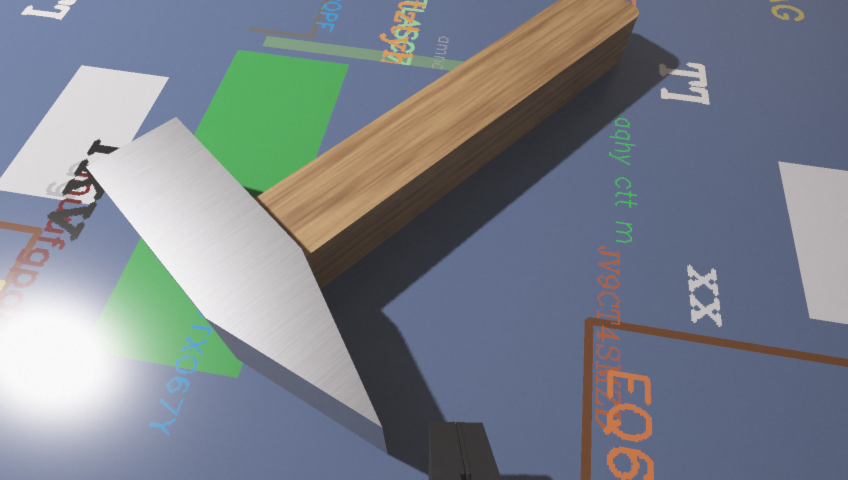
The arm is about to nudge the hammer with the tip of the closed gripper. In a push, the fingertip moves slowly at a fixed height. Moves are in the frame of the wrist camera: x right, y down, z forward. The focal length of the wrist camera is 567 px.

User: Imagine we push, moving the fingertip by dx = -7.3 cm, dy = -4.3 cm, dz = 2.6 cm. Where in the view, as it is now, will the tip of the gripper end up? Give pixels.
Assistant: [208, 286]

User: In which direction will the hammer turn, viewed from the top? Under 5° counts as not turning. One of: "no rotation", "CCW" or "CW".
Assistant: CW
